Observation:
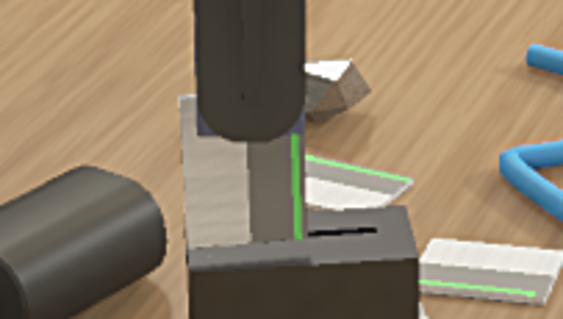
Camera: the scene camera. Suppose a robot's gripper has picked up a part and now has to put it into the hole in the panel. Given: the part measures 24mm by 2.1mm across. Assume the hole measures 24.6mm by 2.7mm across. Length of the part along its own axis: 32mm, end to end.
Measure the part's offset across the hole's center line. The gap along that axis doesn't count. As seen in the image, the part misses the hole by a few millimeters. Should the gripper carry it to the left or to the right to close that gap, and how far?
To the right, 13.8 mm
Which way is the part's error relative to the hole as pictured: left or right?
Left
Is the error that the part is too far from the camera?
No
